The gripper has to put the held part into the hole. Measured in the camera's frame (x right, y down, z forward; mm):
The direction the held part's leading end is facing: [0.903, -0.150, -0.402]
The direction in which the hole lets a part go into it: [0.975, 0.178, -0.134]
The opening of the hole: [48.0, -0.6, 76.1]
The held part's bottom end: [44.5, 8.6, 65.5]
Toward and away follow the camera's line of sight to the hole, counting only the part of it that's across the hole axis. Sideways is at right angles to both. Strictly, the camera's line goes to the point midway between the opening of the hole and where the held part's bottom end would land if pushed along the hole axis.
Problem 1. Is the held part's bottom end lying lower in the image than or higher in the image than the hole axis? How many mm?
9.0 mm lower
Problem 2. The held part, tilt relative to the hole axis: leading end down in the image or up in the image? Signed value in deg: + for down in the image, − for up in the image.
-19
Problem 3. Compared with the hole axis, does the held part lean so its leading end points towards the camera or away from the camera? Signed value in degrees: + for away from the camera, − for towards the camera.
-16
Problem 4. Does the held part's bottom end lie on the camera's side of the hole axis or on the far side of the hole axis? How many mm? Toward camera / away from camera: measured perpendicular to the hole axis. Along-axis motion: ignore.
11.3 mm to the camera's side
